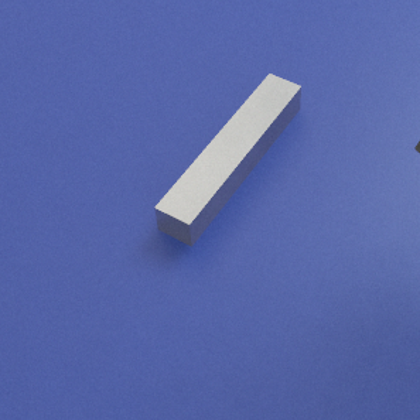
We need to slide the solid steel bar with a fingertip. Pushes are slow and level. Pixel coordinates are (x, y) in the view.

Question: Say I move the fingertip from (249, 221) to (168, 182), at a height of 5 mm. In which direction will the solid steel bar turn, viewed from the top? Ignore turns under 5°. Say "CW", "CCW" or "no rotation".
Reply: CW
